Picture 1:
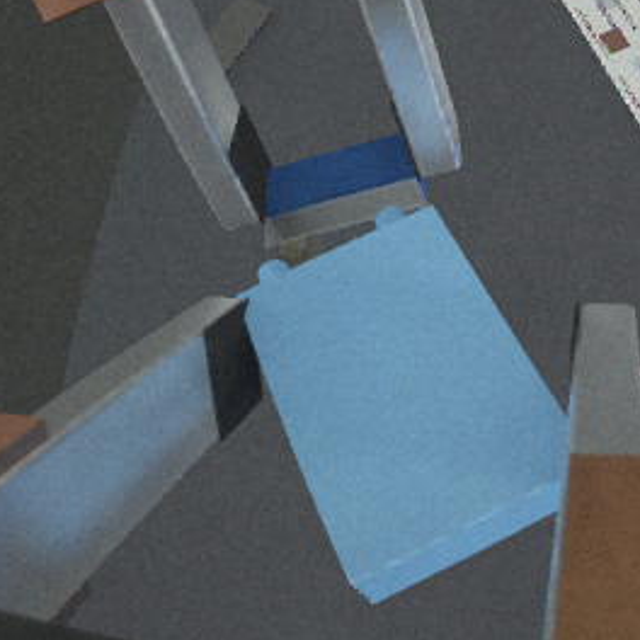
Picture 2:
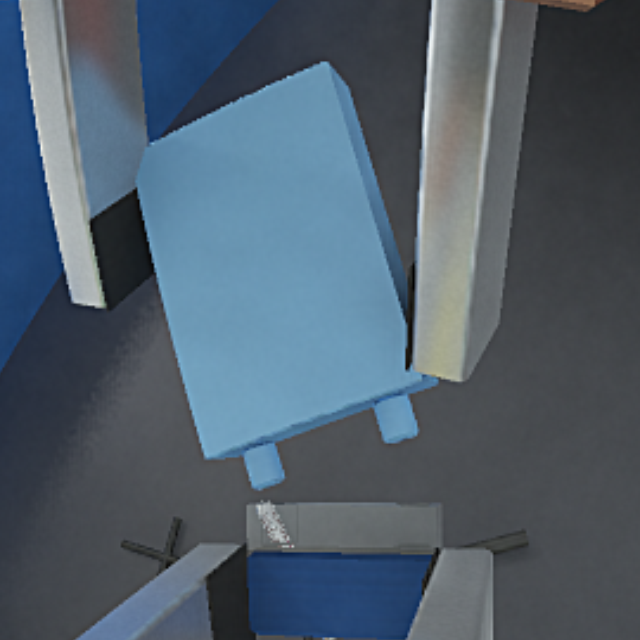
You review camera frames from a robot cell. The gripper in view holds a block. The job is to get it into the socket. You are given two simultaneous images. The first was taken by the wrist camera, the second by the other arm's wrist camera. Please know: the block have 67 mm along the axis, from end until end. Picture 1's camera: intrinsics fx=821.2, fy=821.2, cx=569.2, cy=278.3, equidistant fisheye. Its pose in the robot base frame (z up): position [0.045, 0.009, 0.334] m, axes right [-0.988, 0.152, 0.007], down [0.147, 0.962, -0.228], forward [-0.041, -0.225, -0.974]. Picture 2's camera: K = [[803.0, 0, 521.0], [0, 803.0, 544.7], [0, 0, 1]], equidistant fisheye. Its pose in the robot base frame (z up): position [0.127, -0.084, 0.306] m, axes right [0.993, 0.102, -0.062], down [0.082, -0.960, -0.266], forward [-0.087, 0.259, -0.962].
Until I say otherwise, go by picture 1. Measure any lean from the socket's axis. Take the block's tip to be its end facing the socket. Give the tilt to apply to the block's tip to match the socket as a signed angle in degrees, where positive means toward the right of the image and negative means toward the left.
+17.0°

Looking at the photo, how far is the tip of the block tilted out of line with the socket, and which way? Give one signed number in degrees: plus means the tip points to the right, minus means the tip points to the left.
-17.0°

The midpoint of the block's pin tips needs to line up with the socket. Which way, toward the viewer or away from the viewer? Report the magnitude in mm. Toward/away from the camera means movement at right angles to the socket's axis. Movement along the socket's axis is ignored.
away, 9.3 mm

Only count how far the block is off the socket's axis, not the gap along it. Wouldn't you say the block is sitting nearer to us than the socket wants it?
Yes

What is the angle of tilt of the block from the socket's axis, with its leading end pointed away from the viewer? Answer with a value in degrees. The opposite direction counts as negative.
6.6

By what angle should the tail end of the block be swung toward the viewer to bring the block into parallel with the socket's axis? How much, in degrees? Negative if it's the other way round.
-6.6

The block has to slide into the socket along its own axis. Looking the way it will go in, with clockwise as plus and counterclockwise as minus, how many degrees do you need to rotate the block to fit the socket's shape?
-5.6°
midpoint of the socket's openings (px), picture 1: (347, 241)
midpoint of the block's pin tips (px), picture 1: (329, 242)
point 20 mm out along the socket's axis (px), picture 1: (352, 321)
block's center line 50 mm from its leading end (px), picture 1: (432, 448)
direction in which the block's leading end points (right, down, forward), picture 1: [-0.49, -0.68, 0.54]
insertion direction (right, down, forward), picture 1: [-0.20, -0.80, 0.56]
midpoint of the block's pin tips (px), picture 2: (334, 462)
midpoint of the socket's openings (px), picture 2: (345, 503)
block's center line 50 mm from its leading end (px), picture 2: (257, 196)
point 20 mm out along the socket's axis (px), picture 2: (346, 393)
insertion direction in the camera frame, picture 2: [-0.02, 0.99, 0.10]
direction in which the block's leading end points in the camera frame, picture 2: [0.30, 0.95, 0.10]
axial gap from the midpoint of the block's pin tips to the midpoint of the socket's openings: 7.5 mm
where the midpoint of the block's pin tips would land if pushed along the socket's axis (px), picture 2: (333, 507)
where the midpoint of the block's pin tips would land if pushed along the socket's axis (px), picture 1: (329, 213)

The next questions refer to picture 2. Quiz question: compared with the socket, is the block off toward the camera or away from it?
Toward it
